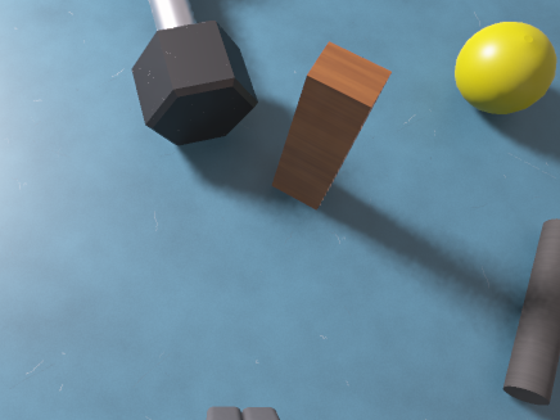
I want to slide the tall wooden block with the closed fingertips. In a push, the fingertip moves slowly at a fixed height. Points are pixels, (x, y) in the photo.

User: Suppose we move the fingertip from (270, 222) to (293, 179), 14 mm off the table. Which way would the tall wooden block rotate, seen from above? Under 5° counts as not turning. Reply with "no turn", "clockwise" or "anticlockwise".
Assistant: clockwise
